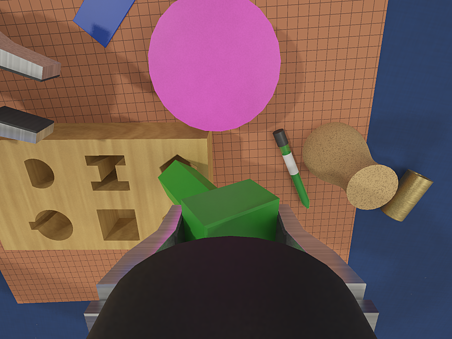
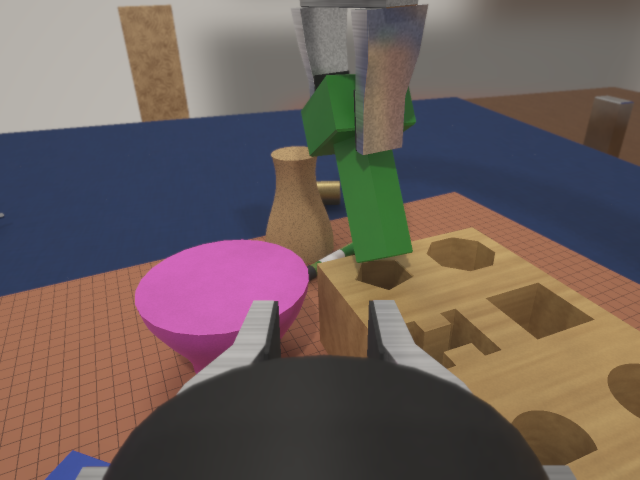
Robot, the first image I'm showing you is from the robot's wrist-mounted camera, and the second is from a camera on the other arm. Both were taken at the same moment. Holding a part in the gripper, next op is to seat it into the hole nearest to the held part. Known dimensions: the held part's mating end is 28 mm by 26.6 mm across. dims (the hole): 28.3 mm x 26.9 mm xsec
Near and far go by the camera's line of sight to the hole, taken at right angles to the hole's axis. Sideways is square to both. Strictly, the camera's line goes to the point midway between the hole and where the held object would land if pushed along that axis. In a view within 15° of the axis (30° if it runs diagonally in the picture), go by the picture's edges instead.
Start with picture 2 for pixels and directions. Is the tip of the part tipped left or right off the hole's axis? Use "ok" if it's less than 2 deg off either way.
right

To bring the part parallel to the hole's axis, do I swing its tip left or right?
left

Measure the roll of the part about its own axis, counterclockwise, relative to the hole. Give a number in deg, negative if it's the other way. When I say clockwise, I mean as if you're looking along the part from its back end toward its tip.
0.0

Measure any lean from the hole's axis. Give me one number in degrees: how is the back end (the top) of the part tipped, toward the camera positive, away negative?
-29.6°

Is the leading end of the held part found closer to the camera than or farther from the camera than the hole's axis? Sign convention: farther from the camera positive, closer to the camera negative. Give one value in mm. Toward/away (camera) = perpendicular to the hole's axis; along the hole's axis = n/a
0.0

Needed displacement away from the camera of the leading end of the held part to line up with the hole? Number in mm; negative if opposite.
0.0
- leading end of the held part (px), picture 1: [176, 178]
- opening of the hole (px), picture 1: [178, 173]
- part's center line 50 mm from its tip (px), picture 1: [209, 211]
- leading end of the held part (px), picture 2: [383, 258]
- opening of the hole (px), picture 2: [382, 272]
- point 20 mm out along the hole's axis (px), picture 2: [384, 237]
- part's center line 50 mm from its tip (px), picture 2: [363, 160]
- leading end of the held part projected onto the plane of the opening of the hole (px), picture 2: [383, 272]
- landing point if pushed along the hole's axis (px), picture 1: [178, 173]
